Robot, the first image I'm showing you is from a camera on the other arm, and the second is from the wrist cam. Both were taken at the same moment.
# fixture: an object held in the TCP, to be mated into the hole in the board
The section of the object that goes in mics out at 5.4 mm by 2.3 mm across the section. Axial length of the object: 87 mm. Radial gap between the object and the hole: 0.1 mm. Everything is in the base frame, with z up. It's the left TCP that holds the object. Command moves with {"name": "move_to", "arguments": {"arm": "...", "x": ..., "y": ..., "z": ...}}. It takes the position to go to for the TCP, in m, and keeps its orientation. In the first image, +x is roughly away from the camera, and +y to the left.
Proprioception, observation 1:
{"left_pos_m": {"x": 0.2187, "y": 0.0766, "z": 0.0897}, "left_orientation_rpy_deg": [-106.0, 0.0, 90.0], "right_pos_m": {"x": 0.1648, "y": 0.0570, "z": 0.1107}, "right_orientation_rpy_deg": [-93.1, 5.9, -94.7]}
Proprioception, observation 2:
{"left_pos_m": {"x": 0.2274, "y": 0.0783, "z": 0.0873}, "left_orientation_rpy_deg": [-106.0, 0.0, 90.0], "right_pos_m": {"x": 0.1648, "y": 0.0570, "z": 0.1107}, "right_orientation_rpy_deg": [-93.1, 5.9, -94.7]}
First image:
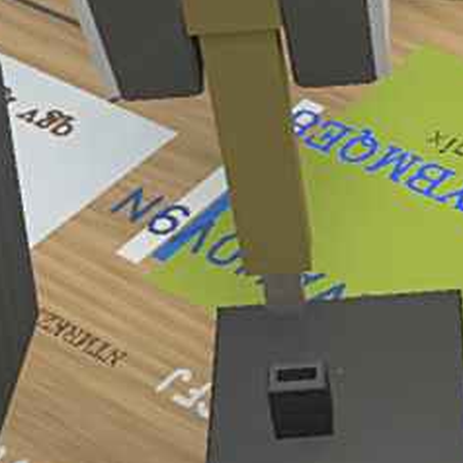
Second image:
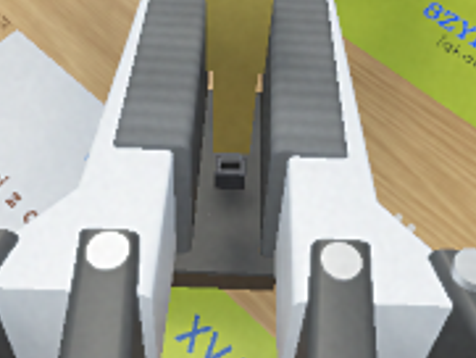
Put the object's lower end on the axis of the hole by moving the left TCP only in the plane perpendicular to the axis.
{"name": "move_to", "arguments": {"arm": "left", "x": 0.2250, "y": 0.0783, "z": 0.0873}}
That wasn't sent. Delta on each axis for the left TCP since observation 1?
{"x": 0.0087, "y": 0.0017, "z": -0.0024}
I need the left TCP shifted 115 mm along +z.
{"name": "move_to", "arguments": {"arm": "left", "x": 0.2274, "y": 0.0783, "z": 0.2023}}
